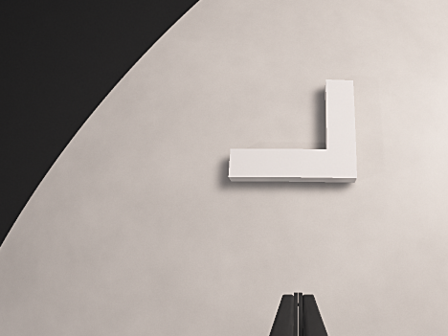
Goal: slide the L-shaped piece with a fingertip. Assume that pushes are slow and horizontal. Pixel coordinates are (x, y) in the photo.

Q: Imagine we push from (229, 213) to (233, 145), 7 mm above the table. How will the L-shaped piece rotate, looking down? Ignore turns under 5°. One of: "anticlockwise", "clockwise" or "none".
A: clockwise
